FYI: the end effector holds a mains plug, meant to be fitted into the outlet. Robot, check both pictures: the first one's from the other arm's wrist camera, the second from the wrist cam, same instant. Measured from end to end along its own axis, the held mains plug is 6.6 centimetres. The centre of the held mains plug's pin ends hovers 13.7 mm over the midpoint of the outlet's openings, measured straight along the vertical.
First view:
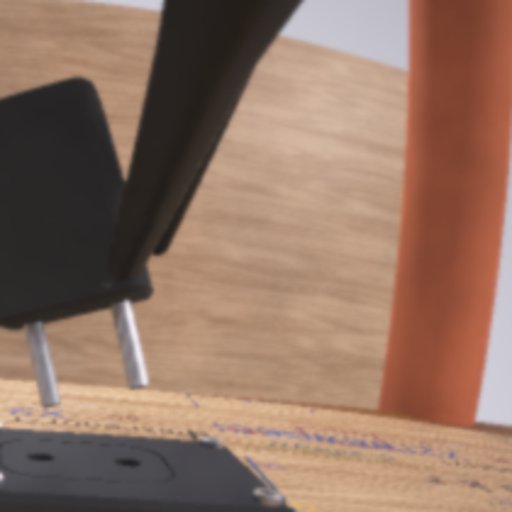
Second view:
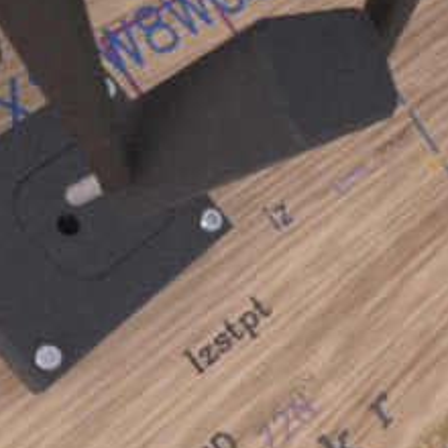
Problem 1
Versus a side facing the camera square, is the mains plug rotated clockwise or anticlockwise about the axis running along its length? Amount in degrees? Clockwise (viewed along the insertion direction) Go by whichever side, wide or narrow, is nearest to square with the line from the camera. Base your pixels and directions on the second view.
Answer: clockwise, 7°
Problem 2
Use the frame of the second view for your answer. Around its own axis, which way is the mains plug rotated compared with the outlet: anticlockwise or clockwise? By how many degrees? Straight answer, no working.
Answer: clockwise, 15°
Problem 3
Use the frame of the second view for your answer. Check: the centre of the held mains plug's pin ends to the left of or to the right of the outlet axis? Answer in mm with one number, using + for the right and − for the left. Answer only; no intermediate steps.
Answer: -1.0
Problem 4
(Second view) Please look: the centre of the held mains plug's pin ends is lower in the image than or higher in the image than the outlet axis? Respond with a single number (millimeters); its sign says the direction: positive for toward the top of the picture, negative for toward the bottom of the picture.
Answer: -0.6
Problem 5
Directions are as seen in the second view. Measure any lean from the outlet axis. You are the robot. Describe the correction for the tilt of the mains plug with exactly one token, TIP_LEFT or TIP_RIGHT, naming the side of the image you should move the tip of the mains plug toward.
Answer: TIP_RIGHT
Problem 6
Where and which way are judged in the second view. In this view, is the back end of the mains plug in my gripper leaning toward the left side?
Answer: No
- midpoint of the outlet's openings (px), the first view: [84, 459]
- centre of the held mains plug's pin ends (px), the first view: [95, 397]
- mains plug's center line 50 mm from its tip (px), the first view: [40, 173]
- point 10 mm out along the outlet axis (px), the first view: [88, 413]
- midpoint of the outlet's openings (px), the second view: [98, 201]
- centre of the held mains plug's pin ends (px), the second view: [106, 185]
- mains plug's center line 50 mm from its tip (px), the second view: [264, 106]
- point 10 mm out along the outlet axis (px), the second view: [107, 189]
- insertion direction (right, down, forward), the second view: [-0.38, 0.16, 0.91]
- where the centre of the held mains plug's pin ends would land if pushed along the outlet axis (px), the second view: [94, 203]
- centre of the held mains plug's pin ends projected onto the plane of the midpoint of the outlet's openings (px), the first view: [89, 460]
